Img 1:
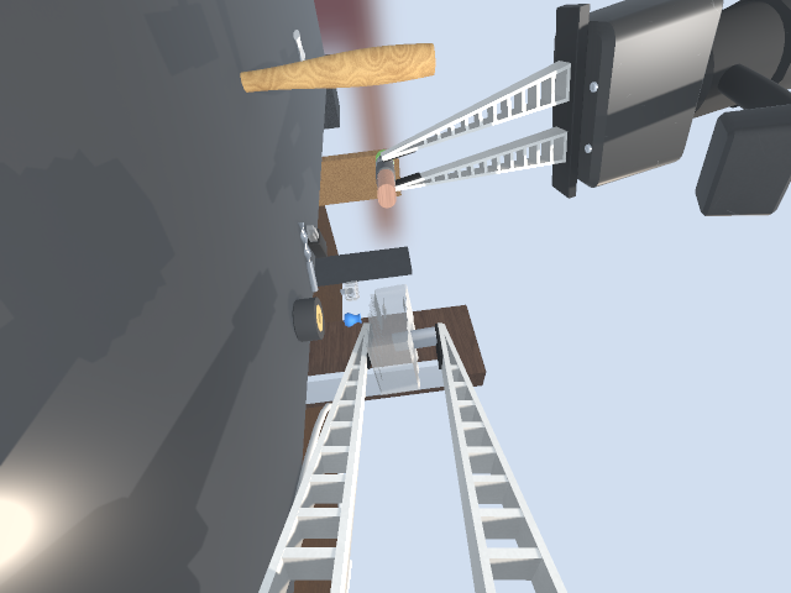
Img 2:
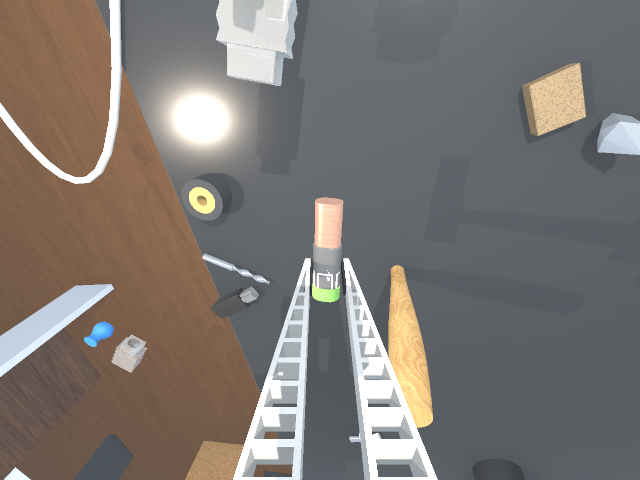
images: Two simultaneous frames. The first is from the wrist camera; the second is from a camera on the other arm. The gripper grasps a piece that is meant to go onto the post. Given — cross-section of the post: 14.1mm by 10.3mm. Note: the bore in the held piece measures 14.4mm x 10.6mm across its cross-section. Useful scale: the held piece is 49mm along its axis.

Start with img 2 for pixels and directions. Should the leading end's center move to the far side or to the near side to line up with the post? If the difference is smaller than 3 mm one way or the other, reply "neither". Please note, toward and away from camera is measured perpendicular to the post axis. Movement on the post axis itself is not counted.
near side
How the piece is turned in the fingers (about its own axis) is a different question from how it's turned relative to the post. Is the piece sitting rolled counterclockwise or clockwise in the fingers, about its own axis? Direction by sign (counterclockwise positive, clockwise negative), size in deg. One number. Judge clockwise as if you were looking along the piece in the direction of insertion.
12
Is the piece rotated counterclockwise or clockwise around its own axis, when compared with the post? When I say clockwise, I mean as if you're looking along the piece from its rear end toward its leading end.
counterclockwise
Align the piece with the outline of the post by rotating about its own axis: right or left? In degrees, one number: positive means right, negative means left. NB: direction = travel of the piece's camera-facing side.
-7
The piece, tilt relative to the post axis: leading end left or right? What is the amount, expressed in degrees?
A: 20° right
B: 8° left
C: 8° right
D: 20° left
B
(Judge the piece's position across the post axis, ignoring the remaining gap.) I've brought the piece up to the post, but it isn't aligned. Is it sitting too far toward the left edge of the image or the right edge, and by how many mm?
The left edge, 33 mm
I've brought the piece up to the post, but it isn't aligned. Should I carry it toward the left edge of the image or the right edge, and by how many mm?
The right edge, 33 mm
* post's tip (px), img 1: x=386, y=196
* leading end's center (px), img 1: x=394, y=302
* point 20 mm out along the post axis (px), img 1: x=387, y=212
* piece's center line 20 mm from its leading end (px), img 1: x=394, y=326
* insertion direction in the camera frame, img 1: [-0.04, -0.63, 0.77]
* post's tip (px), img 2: x=329, y=201
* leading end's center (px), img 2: x=255, y=81
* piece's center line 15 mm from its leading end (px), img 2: x=257, y=40
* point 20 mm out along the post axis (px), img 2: x=330, y=160
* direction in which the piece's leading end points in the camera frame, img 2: [-0.16, 0.89, 0.43]
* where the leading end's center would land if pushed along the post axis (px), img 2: x=263, y=195
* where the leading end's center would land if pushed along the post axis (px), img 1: x=390, y=249
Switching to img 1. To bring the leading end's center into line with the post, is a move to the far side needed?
no
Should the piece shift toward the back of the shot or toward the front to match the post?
Toward the front
